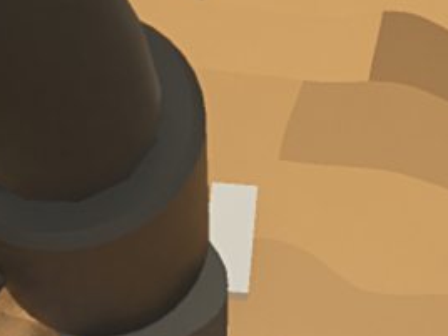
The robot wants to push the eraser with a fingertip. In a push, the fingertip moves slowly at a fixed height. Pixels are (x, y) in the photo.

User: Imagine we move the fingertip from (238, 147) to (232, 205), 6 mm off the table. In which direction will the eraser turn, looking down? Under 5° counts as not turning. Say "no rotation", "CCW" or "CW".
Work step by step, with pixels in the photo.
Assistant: In the photo, it goes mostly down.
The center of mass is at (229, 240).
The push's line passes through the center of mass.
Pushing down, through the center of mass, slides it with almost no turn.
Answer: no rotation
